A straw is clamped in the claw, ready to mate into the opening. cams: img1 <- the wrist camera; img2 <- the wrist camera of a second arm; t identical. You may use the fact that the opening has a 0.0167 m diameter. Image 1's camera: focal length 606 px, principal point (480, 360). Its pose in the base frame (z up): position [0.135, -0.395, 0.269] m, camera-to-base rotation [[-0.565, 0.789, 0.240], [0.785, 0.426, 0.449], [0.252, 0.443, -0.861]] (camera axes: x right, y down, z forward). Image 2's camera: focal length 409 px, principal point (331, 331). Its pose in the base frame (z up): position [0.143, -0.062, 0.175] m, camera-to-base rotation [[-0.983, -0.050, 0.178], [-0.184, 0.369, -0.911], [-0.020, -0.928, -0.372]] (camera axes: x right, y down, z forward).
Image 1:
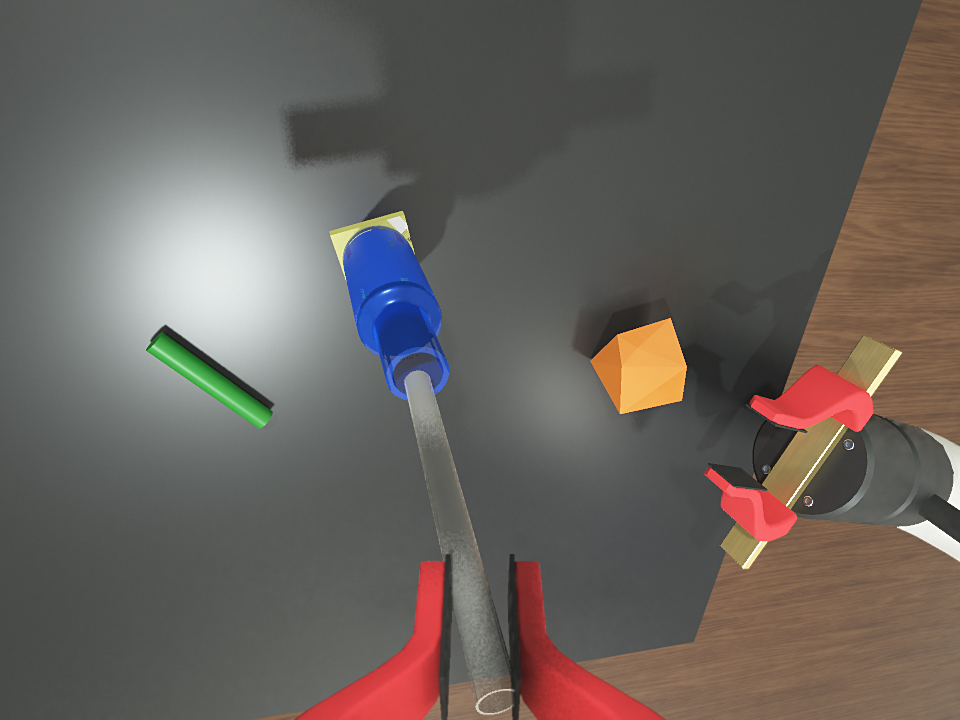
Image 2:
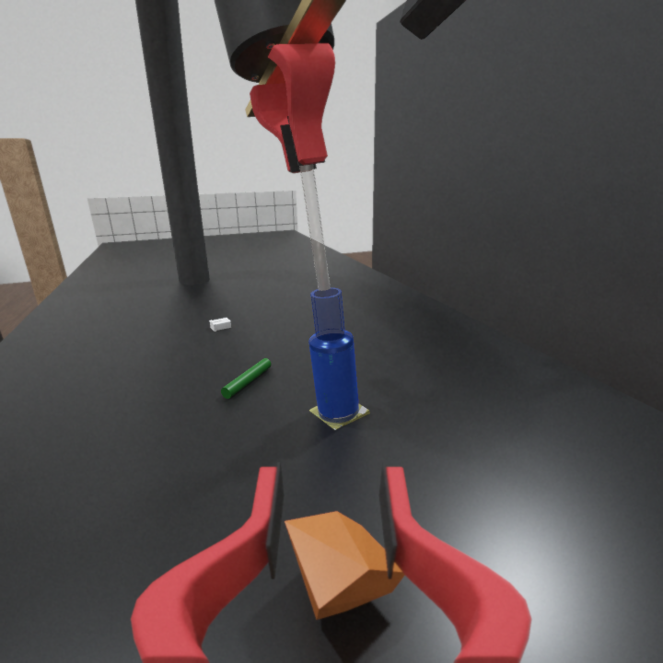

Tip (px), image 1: (417, 381)
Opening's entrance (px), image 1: (418, 374)
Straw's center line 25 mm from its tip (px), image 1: (429, 431)
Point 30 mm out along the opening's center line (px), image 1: (438, 432)
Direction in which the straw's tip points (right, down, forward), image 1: [-0.23, -0.54, 0.81]
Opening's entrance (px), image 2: (326, 292)
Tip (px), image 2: (324, 288)
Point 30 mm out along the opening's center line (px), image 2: (321, 248)
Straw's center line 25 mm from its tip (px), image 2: (318, 251)
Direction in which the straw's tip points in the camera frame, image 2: [0.13, 0.91, 0.39]
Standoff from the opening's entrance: 3 mm
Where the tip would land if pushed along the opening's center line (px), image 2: (324, 292)
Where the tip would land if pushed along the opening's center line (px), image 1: (415, 376)
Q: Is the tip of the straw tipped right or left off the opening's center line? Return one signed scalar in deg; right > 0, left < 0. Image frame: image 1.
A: 3
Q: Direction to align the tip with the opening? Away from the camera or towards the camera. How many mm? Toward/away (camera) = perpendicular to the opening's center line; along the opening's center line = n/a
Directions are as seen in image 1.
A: 0 mm
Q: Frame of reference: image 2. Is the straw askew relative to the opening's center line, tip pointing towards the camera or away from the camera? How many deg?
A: 2 degrees towards
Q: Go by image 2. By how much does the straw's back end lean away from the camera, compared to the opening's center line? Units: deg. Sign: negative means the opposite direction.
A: 2
